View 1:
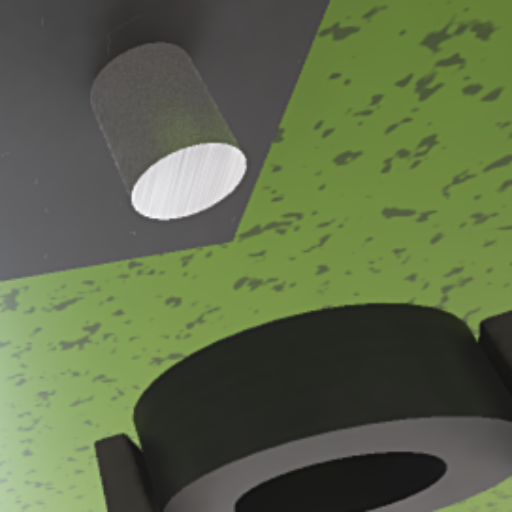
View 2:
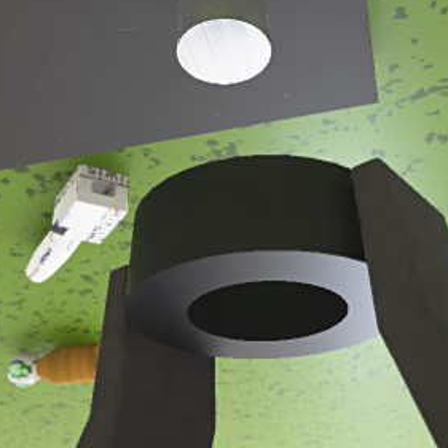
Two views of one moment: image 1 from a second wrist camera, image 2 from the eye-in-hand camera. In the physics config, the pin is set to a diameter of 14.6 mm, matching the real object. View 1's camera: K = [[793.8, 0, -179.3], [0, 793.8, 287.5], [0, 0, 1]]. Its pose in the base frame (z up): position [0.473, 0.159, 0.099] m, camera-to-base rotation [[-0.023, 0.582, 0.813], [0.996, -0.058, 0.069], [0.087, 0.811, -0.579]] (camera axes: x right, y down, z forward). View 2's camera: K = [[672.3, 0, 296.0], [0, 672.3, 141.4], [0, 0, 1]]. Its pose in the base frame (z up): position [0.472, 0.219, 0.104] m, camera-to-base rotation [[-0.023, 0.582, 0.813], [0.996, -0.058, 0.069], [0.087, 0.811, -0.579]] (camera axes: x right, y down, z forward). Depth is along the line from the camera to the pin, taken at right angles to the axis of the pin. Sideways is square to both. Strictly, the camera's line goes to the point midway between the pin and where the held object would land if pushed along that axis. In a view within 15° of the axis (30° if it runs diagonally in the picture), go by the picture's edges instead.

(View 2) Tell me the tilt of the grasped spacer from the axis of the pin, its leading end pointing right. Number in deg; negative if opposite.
3

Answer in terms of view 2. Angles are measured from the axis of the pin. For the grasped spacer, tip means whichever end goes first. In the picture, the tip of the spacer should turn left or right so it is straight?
left

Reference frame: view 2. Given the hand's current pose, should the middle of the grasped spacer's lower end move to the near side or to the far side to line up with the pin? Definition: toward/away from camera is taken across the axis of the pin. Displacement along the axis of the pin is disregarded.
near side

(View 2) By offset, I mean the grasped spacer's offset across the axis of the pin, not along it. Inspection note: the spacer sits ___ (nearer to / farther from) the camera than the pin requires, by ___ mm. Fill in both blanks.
Farther from, 6 mm
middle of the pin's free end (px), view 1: (188,183)
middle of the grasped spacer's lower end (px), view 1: (290,387)
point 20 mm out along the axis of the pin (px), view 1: (247,306)
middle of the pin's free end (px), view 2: (224,53)
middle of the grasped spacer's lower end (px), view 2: (266,226)
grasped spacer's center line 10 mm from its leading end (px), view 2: (267,293)
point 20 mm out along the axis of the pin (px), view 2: (227,157)
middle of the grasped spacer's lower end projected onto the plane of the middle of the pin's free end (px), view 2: (256,76)
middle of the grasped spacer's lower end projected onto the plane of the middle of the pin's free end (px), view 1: (204,210)

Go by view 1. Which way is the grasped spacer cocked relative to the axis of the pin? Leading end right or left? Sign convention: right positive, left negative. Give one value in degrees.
2

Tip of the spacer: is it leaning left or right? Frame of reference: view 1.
Right.

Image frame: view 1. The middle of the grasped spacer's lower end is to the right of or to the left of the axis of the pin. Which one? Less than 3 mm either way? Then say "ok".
ok

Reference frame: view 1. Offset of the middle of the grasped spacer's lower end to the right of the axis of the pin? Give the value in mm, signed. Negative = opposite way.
0
